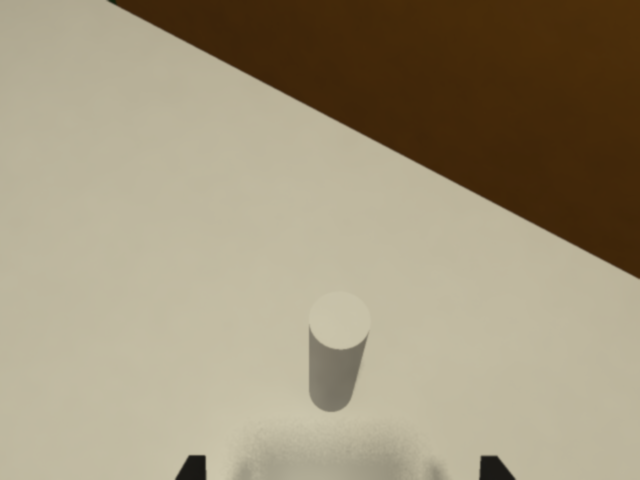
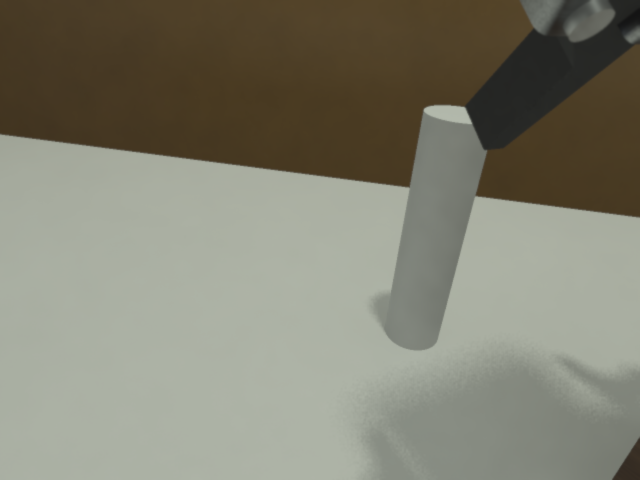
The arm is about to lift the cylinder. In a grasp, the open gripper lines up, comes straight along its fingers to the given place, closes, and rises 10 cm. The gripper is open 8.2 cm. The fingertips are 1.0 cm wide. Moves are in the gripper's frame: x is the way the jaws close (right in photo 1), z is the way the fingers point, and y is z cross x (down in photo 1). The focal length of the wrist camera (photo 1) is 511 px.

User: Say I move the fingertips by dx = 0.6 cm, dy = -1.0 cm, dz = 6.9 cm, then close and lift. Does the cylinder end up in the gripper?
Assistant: Yes
